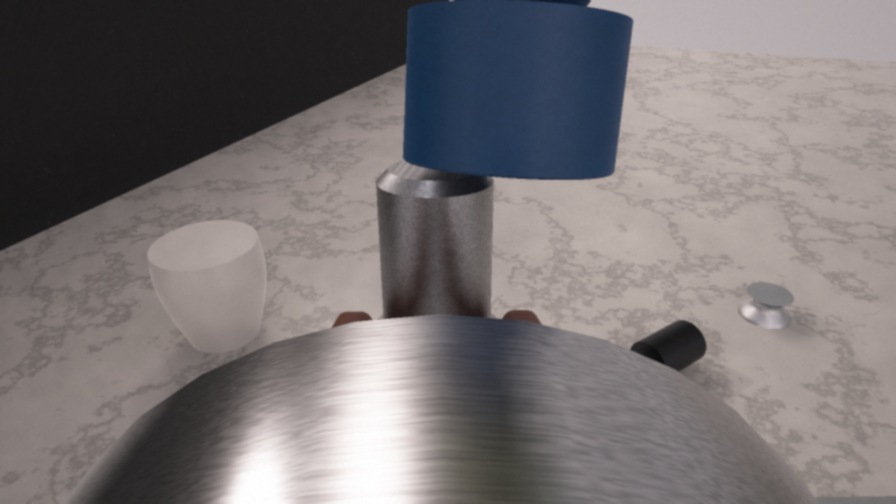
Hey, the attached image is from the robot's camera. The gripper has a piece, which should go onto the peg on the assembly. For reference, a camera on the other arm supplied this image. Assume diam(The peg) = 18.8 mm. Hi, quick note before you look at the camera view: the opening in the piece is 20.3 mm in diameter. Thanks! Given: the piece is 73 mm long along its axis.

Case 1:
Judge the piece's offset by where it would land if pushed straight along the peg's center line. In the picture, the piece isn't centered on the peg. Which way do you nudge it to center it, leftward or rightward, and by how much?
Leftward, 10.9 mm

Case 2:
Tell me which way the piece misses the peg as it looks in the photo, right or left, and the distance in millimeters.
Right, 10.9 millimeters

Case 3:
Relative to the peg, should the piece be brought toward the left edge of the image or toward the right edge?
It should be brought toward the left edge.

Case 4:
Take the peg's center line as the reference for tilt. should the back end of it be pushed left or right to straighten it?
left

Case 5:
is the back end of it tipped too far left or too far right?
right

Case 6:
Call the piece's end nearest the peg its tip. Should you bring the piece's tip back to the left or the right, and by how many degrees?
The right, 3°

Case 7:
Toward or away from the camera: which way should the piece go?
Away from the camera

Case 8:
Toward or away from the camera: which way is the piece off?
Toward the camera

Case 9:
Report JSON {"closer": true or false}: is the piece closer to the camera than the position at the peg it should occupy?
{"closer": true}

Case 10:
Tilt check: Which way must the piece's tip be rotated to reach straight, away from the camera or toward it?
The tip must be rotated 8° away from the camera.
